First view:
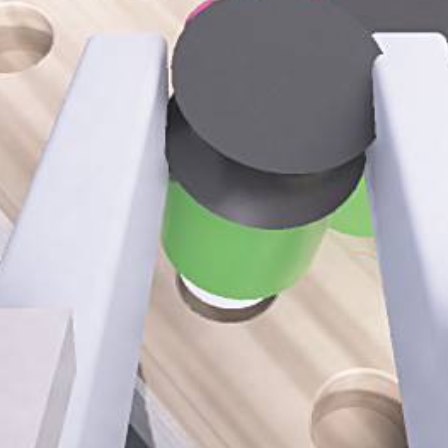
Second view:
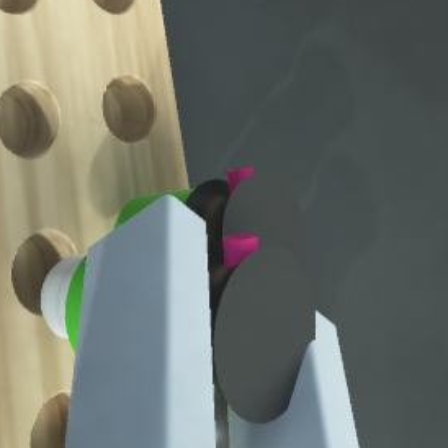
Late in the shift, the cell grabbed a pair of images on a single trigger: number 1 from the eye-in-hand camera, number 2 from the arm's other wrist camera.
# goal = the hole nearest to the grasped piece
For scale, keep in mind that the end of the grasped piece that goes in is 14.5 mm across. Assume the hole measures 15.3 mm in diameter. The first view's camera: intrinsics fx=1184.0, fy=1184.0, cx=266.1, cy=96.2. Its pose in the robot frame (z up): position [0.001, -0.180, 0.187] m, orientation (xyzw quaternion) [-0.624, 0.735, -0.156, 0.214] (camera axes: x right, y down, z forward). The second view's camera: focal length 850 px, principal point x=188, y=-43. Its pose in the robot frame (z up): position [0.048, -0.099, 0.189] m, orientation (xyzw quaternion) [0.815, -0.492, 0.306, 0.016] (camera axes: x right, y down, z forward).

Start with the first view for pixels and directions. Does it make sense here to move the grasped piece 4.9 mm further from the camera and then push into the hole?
Not yet. Tilt the grasped piece's back end 6° to the left and 4° further from the camera, pivoting on its tip. Then make that move, and push it straight in.
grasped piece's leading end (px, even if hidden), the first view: x=227, y=266
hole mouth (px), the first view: x=229, y=274
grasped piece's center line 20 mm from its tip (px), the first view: x=247, y=196
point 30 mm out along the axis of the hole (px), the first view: x=233, y=159
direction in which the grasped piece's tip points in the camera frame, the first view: [-0.15, 0.55, 0.82]
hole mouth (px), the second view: x=47, y=271
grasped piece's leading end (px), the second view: x=68, y=294
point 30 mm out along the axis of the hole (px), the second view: x=146, y=268
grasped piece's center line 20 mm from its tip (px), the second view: x=142, y=308
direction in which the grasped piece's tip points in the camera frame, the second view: [-0.72, 0.15, 0.67]
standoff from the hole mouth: 11.0 mm
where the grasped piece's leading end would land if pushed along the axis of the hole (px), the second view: x=34, y=294
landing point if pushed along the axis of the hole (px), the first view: x=226, y=303
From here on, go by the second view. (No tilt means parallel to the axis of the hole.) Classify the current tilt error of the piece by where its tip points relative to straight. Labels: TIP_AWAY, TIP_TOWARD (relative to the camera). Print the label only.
TIP_TOWARD
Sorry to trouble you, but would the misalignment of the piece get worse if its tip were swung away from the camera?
No
